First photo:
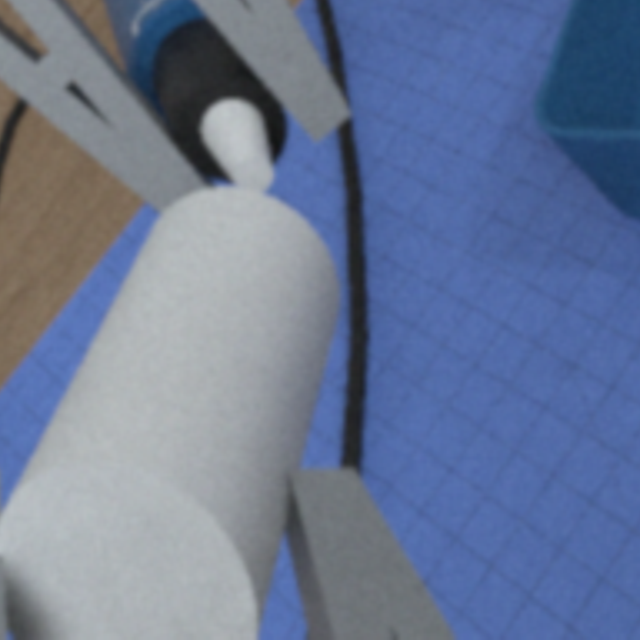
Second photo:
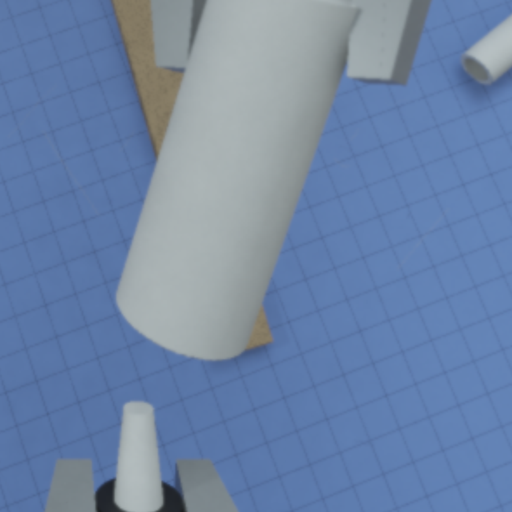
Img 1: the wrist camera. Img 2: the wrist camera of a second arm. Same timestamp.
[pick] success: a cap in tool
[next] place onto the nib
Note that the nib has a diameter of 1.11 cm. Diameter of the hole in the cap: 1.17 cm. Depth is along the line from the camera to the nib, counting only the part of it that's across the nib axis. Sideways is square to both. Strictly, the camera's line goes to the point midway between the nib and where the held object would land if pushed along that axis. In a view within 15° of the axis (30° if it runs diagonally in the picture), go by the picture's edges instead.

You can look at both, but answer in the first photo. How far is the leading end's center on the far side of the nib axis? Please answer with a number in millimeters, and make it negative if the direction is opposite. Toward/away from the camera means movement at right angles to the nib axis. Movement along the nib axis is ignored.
3.4
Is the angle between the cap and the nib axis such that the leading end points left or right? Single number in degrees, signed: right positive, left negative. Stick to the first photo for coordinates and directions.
18
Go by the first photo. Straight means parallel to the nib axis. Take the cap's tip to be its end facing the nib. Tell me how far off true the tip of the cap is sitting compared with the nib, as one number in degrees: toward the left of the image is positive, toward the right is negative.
-18°
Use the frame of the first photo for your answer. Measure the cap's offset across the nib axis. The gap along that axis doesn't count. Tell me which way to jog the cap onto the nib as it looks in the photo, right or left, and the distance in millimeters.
Right, 4.2 millimeters
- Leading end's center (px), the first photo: [240, 280]
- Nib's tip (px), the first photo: [253, 175]
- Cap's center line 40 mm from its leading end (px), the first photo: [122, 586]
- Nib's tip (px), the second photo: [138, 408]
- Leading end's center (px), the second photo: [180, 317]
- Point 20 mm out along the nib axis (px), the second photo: [138, 232]
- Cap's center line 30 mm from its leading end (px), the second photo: [260, 77]
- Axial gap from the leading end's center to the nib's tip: 9.7 mm
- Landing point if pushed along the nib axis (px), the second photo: [180, 400]
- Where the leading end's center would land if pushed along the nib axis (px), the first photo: [220, 228]
